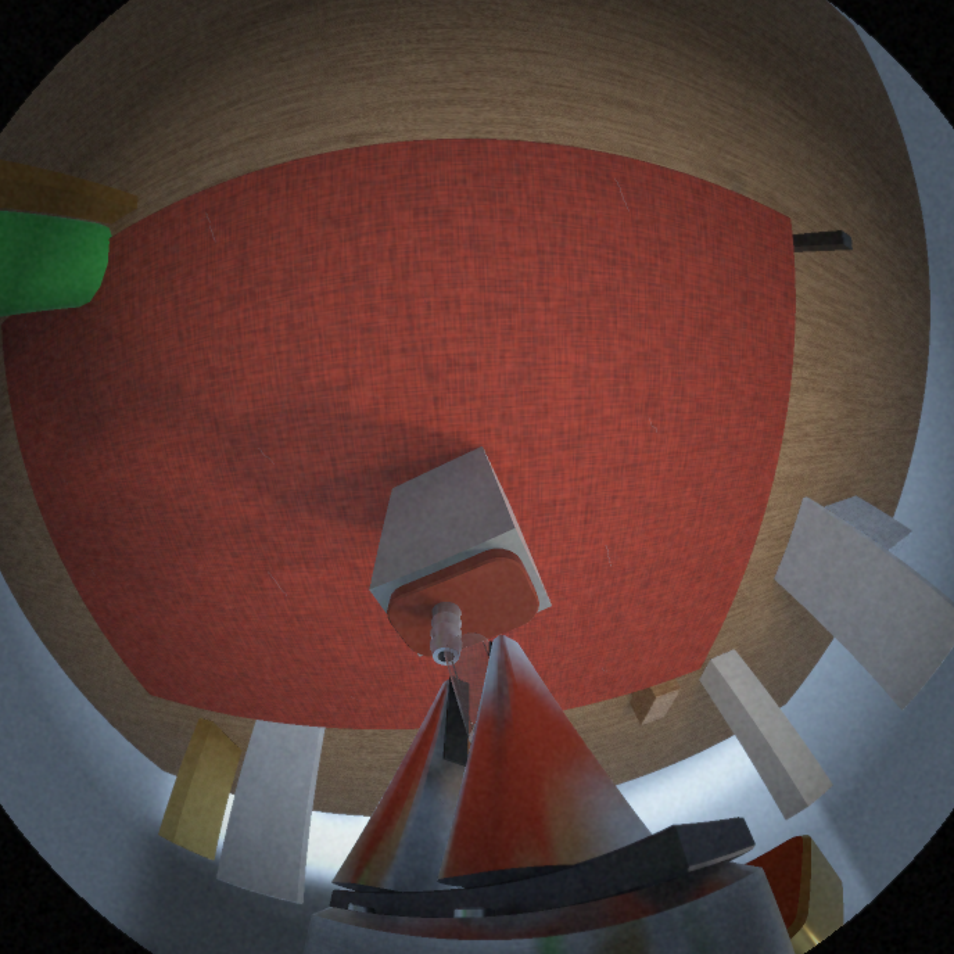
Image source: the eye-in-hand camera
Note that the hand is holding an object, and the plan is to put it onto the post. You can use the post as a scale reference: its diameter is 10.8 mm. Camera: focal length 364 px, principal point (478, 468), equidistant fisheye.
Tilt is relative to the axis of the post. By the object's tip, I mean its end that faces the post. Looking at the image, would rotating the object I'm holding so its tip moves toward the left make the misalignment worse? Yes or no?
Yes
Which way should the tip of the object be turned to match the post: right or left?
Right
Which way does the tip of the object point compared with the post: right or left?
Left
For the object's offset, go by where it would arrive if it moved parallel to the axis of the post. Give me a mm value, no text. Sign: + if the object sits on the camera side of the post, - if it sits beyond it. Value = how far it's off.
5
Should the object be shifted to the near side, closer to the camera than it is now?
No
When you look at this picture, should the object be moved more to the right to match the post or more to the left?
left
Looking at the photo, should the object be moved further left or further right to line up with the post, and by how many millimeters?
Further left, 7 mm
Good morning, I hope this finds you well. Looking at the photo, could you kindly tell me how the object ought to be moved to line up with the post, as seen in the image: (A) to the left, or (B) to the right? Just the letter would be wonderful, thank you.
A
